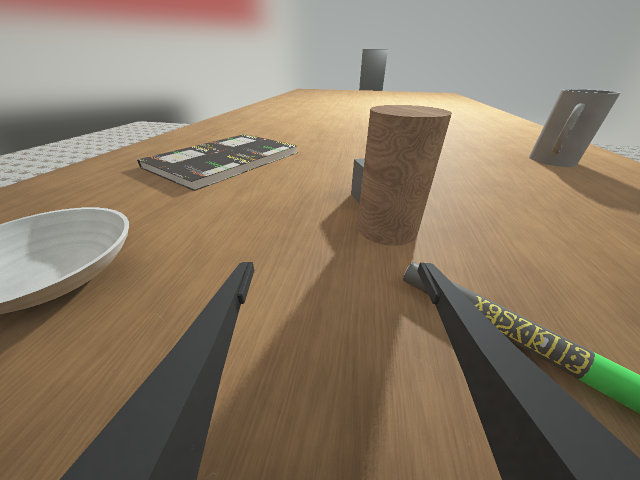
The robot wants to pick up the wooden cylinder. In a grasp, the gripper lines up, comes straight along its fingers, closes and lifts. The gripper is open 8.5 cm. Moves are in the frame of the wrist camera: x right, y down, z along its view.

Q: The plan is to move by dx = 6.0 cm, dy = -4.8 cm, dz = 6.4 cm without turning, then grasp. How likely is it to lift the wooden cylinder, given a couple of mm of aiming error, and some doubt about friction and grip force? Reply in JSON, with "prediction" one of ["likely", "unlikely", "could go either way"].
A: {"prediction": "unlikely"}

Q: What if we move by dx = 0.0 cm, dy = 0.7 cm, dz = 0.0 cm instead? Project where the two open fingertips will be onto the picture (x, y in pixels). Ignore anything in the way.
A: (253, 280) and (418, 280)

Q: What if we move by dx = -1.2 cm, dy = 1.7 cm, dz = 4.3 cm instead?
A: (252, 284) and (376, 284)

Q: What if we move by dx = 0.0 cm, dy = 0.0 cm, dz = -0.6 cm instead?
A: (250, 267) and (422, 267)

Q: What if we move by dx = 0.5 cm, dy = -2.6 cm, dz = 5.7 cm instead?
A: (280, 223) and (394, 223)
